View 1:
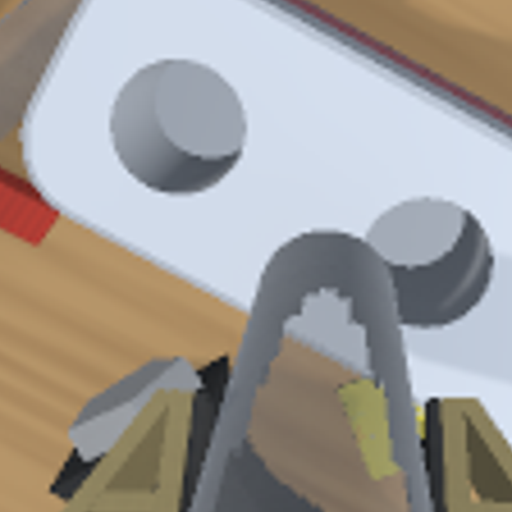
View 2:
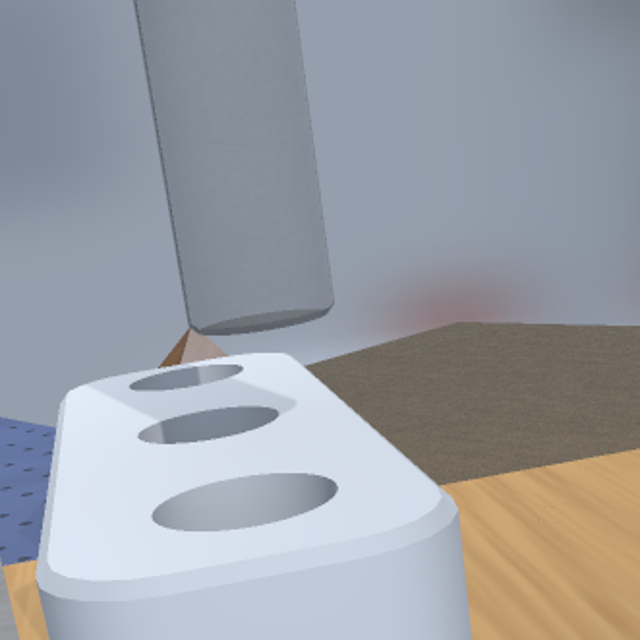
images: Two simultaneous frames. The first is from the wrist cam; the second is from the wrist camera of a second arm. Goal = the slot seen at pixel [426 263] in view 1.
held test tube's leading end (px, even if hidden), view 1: [326, 295]
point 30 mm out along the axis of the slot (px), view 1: [443, 320]
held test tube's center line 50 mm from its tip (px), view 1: [317, 437]
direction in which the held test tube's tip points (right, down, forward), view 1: [0.01, -0.17, 0.99]
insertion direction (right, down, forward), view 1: [0.01, -0.17, 0.99]
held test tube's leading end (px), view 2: [262, 321]
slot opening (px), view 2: [208, 424]
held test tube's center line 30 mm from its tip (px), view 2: [223, 59]
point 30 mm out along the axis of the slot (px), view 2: [169, 194]
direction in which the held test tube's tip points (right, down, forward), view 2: [0.15, 0.94, 0.32]
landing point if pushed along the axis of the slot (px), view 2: [278, 431]
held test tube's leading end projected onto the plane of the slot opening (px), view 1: [327, 270]
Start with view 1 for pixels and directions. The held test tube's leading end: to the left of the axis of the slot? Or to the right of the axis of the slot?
left
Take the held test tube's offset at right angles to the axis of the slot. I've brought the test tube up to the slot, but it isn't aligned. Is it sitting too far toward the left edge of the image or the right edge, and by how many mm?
The left edge, 14.2 mm
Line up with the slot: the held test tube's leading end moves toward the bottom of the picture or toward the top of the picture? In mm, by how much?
up, 1.2 mm
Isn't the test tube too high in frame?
No
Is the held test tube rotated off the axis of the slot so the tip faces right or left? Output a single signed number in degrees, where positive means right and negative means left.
0
